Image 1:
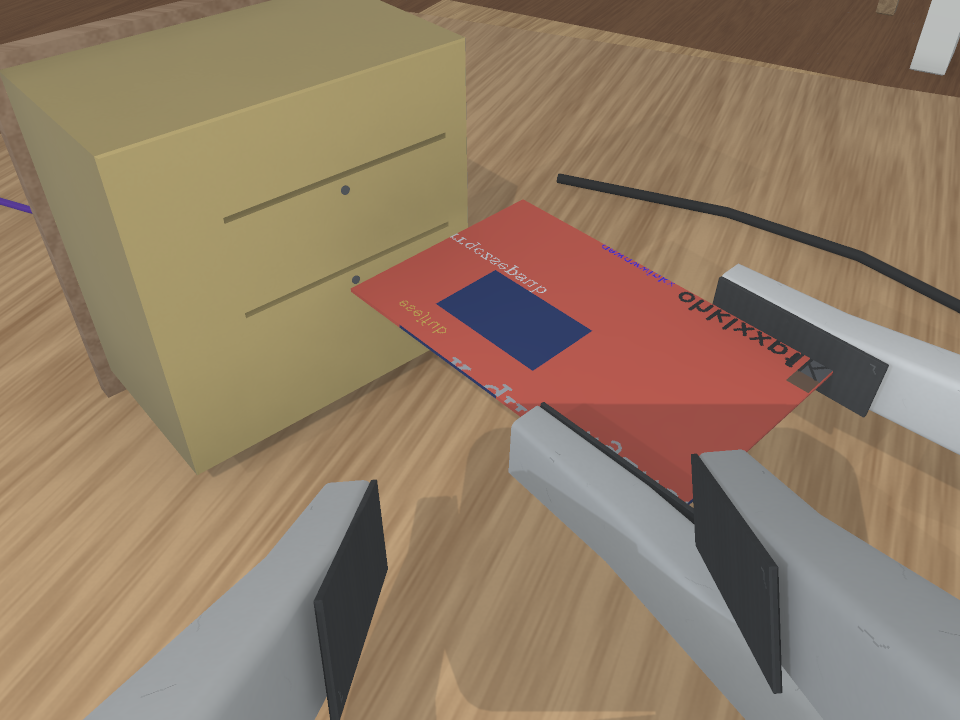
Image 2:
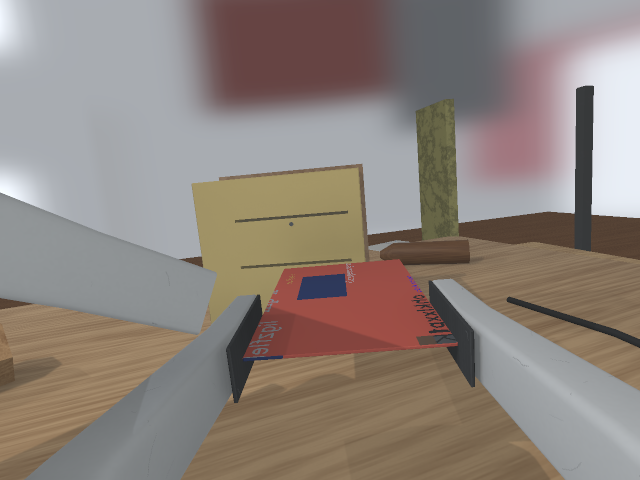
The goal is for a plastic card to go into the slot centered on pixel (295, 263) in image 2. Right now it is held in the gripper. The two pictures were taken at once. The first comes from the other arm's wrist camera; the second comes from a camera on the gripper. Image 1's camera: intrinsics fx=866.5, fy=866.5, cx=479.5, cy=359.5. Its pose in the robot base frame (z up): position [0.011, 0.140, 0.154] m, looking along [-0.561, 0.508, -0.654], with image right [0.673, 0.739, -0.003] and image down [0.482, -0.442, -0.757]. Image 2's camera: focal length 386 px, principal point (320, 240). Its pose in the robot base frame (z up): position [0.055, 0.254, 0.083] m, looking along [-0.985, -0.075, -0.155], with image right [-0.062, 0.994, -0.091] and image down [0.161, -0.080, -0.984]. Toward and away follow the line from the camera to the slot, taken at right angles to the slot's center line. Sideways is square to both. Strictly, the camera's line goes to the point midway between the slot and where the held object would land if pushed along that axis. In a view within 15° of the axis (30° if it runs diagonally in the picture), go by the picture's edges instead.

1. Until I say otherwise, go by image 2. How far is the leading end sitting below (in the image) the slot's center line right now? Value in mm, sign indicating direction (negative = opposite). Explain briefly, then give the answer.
Leading end at (341, 264), slot at (295, 263)
Gap along the axis ≈ 3.7 mm
Pushed straight in, it lands at (341, 263)
Its miss has a component of 1.6 px up in the image
Scale that way ≈ 2.03 px/mm
Offset = 1.6 / 2.03 = 0.8 mm
Answer: -0.8

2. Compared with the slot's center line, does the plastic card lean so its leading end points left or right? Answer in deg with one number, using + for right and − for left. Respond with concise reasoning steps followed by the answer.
Leading end at (341, 264)
50 mm back along its center line: (344, 302)
If it were straight, that would be at (336, 297)
The difference has a component of 8.3 px right
At about 2.93 px/mm, that's 8.3 / 2.93 = 2.8 mm
Its tail end leans asin(2.8 / 50) = 3° that way, so its leading end points left
Answer: -3

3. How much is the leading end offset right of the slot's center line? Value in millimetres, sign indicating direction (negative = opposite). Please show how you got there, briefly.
Leading end at (341, 264), slot at (295, 263)
Gap along the axis ≈ 3.7 mm
Pushed straight in, it lands at (341, 263)
Its miss has a component of 46.2 px right
Scale that way ≈ 2.07 px/mm
Offset = 46.2 / 2.07 = 22.3 mm
Answer: 22.3

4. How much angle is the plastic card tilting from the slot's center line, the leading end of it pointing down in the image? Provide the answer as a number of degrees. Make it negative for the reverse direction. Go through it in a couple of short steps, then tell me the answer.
Leading end at (341, 264)
50 mm back along its center line: (344, 302)
If it were straight, that would be at (336, 297)
The difference has a component of 4.1 px down in the image
At about 2.81 px/mm, that's 4.1 / 2.81 = 1.5 mm
Its tail end leans asin(1.5 / 50) = 2° that way, so its leading end points up in the image
Answer: -2

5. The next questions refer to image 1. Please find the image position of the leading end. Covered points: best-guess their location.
(442, 241)

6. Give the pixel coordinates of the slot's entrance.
(353, 266)

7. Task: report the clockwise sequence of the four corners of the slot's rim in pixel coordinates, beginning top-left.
(249, 311), (445, 222), (445, 227), (250, 316)

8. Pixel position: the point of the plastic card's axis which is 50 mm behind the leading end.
(606, 345)

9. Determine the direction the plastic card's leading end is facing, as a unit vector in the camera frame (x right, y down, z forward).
[-0.69, -0.50, 0.52]

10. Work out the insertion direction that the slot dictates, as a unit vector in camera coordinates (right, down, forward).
[-0.65, -0.49, 0.57]

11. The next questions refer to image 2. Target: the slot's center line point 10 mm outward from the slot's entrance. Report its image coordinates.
(292, 268)

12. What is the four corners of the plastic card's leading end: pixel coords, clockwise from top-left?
(287, 268), (396, 259), (396, 261), (287, 270)

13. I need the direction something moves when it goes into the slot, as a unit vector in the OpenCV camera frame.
[0.09, -0.16, 0.98]

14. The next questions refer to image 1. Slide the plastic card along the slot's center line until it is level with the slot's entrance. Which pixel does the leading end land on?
(432, 235)

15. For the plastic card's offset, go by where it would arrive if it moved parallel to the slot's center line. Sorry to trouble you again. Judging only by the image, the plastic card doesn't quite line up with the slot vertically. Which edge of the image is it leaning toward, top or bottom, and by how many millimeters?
Top, 16.2 mm

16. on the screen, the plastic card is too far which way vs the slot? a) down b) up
b
